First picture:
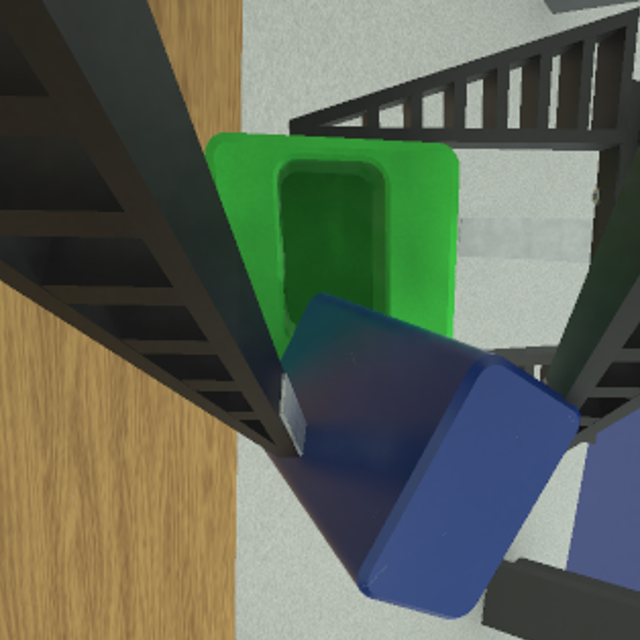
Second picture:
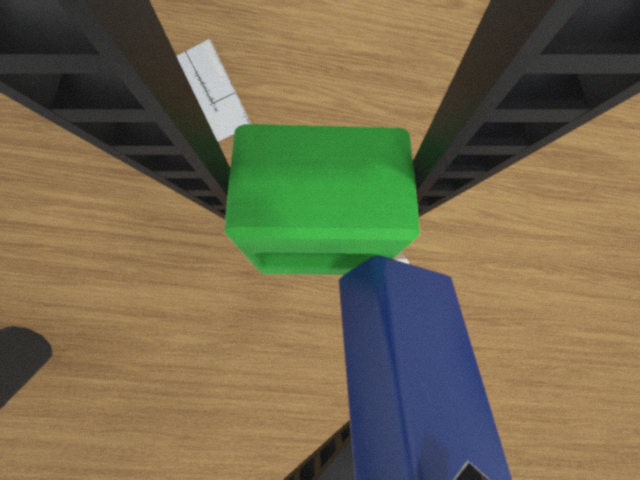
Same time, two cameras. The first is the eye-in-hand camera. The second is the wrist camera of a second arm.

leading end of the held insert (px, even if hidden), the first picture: (319, 380)
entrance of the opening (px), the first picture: (334, 256)
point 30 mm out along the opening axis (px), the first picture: (342, 259)
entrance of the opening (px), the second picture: (316, 262)
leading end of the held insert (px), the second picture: (395, 277)
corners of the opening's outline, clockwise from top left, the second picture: (251, 253), (382, 254), (367, 269), (263, 268)
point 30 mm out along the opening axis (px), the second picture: (316, 348)
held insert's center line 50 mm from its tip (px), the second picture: (424, 431)
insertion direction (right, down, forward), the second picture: [0.00, -0.96, 0.28]
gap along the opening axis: 4.5 mm
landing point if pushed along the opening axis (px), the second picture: (394, 265)
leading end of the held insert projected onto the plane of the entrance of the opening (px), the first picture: (319, 377)

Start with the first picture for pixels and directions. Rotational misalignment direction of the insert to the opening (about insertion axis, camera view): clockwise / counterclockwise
clockwise

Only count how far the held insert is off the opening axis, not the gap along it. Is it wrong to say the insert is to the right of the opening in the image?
Yes

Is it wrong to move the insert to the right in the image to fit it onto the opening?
No

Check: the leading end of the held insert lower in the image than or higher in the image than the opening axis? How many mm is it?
lower, 30.4 mm

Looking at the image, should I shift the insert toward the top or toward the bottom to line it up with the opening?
Shift it toward the top of the image.

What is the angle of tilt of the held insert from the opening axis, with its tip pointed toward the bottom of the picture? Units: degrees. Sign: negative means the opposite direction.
-2

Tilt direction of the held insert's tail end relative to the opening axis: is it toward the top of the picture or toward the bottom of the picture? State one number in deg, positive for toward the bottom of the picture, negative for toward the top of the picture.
2

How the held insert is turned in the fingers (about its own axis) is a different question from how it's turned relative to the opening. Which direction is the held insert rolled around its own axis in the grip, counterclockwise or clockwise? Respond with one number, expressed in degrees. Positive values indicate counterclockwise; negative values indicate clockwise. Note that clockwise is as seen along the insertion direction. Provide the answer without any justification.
-31

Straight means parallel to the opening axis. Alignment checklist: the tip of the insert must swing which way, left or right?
right

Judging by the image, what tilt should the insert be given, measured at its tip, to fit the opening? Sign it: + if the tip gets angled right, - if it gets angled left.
15°
